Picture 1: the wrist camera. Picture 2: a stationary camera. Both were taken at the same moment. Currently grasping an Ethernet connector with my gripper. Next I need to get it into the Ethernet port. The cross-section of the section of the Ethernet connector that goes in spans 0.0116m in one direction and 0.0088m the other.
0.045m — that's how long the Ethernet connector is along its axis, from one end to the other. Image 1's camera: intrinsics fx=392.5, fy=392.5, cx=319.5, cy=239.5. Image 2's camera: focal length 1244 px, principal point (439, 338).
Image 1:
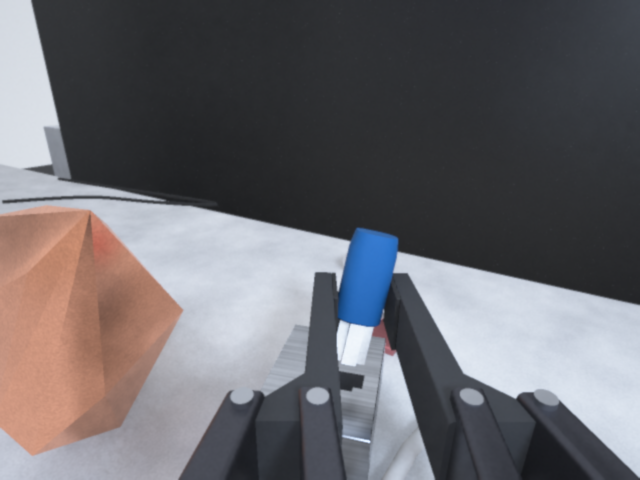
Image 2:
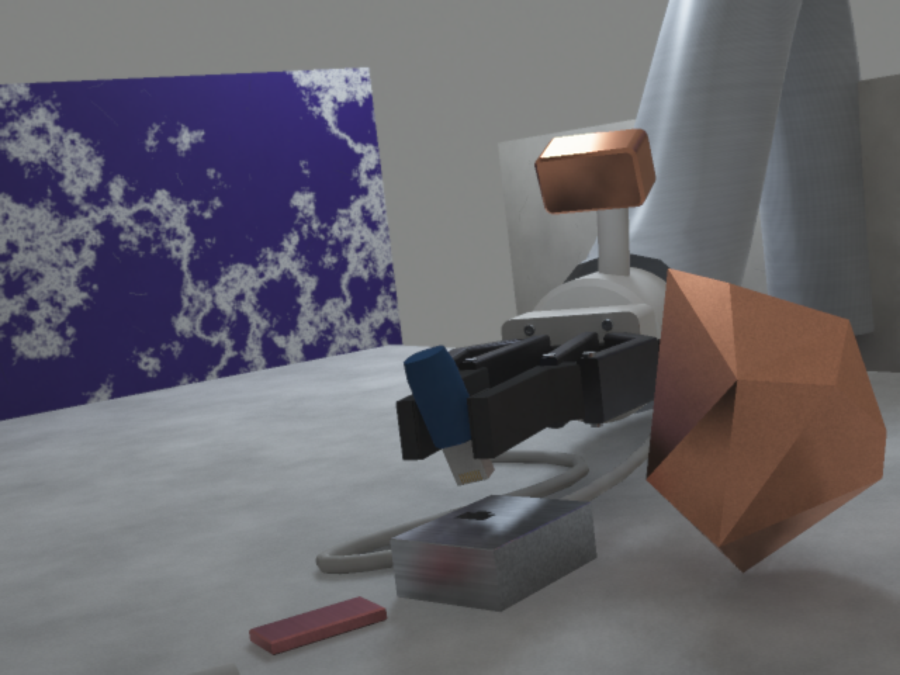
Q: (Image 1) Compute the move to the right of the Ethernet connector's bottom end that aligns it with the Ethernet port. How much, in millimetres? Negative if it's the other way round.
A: 0

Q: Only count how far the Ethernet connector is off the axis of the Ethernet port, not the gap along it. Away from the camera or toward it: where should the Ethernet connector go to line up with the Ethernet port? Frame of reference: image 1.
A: Away from it

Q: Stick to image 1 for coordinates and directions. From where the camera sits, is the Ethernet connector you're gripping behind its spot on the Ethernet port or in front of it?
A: In front

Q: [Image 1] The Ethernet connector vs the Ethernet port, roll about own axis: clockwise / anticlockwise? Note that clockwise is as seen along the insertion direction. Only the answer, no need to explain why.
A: Anticlockwise

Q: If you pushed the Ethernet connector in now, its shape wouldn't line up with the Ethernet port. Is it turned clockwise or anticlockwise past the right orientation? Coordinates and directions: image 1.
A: It's turned anticlockwise past it.

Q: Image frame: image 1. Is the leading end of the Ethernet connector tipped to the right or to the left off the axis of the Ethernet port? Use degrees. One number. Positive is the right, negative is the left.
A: -10

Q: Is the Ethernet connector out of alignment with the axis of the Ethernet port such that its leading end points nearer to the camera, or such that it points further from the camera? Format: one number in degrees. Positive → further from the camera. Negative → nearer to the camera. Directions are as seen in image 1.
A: -13

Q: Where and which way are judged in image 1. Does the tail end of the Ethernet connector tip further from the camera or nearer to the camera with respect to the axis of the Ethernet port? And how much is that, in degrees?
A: 13° further

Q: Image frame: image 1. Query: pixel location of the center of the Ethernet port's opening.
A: (346, 379)

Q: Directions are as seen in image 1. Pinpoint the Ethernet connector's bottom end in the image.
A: (346, 357)

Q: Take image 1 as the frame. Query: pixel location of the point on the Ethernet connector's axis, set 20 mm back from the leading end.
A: (359, 304)

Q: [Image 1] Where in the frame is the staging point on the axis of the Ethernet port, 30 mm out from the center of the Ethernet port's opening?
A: (350, 309)

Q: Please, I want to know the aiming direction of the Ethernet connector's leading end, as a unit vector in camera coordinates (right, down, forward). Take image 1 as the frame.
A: [-0.21, 0.96, 0.16]

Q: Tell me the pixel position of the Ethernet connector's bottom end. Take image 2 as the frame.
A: (476, 478)

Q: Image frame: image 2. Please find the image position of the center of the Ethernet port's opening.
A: (475, 516)

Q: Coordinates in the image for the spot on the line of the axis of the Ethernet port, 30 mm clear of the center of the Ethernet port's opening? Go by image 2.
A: (464, 426)

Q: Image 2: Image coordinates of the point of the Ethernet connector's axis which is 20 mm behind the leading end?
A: (453, 424)

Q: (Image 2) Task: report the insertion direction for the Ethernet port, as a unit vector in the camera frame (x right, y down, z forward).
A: [0.12, 0.99, 0.11]

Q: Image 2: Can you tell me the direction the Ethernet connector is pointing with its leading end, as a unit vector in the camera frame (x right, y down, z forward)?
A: [0.38, 0.90, 0.21]

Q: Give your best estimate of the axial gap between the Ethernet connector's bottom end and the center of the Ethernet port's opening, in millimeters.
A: 12

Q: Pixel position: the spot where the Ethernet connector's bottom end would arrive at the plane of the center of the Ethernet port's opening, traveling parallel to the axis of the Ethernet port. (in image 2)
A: (480, 513)

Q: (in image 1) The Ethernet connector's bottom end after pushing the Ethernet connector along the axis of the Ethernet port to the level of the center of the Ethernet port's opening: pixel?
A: (345, 384)
